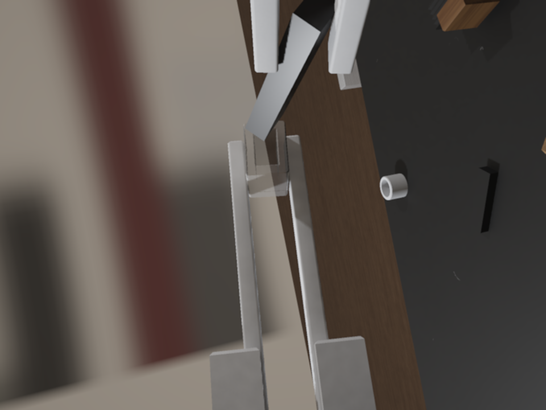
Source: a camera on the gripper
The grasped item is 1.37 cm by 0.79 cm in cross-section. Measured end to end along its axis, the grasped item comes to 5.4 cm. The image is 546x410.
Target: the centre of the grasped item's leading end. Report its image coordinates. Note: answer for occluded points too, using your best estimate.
x=264, y=121
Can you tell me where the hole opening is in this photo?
x=265, y=147
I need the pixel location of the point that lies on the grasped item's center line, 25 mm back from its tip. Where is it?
x=284, y=78
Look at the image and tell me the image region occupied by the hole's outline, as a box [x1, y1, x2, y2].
[253, 129, 278, 165]
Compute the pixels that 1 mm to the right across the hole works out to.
2.7
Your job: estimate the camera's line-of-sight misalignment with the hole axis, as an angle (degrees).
26°
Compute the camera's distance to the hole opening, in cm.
17.1 cm
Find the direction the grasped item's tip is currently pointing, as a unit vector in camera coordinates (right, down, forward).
[-0.27, 0.34, 0.90]
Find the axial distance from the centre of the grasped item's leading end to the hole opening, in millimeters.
10.8 mm
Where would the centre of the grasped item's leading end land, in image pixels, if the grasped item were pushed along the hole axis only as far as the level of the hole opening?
x=264, y=135
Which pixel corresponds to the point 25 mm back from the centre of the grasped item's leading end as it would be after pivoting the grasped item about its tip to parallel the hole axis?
x=262, y=79
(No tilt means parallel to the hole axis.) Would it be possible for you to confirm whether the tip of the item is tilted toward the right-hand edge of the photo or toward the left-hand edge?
It is tilted toward the left-hand edge.
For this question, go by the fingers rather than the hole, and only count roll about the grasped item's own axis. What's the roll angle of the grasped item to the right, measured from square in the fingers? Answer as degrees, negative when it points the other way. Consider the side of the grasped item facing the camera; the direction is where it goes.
-29
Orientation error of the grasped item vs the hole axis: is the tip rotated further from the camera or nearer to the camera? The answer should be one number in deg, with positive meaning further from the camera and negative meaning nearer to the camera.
-2
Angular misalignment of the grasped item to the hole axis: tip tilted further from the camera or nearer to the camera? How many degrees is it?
Nearer, 2°
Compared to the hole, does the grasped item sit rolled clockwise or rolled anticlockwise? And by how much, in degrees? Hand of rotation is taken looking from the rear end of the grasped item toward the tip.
Clockwise, 35°
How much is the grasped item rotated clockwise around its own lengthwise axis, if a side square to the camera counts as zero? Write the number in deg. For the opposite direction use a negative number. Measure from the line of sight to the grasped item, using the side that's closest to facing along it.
9
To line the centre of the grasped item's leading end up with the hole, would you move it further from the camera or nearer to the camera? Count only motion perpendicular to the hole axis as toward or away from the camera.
Nearer
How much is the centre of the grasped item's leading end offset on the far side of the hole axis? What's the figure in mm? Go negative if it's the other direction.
4.6
